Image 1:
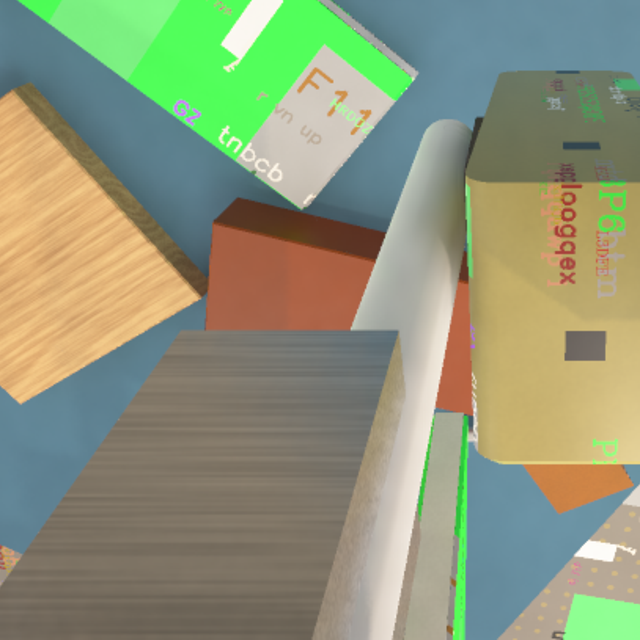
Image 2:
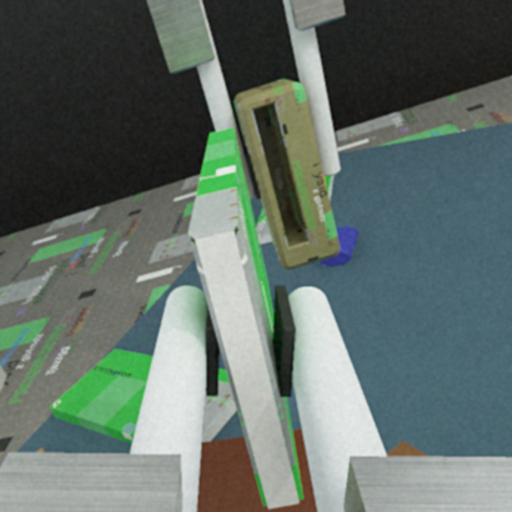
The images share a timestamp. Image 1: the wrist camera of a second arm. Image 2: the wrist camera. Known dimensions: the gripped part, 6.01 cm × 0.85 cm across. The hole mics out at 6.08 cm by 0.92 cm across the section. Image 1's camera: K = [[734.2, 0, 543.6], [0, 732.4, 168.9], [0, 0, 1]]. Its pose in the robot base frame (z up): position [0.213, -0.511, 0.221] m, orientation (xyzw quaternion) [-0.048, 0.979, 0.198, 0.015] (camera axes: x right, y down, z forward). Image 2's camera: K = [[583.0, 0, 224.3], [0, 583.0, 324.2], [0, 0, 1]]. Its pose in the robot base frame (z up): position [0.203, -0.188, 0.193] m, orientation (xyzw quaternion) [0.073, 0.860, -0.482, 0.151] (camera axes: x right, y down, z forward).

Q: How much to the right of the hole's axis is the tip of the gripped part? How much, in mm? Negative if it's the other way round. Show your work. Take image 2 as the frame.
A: Tip at [240, 211], hole at [282, 179]
Gap along the axis ≈ 36.5 mm
Pushed straight in, it lands at [235, 191]
Its miss has a component of 46.3 px left
Scale that way ≈ 2.33 px/mm
Offset = 46.3 / 2.33 = 19.9 mm
So: -19.9
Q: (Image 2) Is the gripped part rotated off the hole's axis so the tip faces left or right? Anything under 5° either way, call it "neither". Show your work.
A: Tip at [240, 211]
50 mm back along its center line: [243, 255]
If it were straight, that would be at [250, 252]
The difference has a component of 6.9 px left
At about 3.38 px/mm, that's 6.9 / 3.38 = 2.0 mm
Its rear end leans asin(2.0 / 50) = 2° that way, so its tip points right
So: neither
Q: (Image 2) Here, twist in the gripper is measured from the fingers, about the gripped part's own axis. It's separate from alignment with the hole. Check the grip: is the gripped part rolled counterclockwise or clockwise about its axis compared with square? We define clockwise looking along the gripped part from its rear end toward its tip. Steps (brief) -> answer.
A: Across its tip, its midline runs from [232, 213] to [249, 209]
Square in the fingers, that would run from [231, 211] to [249, 211]
So it's rolled about 14° counterclockwise
So: counterclockwise
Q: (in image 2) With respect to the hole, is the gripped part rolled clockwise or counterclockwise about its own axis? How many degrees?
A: clockwise, 3°
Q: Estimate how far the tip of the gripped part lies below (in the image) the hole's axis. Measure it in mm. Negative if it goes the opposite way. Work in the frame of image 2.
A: 5.1
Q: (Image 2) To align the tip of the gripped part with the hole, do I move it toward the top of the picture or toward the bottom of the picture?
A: up
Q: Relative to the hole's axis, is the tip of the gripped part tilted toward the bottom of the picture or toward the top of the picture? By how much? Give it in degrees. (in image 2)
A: up, 1°
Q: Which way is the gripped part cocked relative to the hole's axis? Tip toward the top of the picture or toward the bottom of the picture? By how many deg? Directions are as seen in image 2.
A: up, 1°
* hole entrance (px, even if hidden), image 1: [547, 337]
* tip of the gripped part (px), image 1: [439, 509]
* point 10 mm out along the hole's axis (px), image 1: [547, 386]
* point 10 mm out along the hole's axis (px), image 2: [285, 183]
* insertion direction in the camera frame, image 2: [-0.03, -0.42, 0.91]
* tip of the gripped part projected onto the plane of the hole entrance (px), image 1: [430, 340]
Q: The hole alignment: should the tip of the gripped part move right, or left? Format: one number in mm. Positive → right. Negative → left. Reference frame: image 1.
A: 20.5
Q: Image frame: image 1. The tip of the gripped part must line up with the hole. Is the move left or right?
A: right
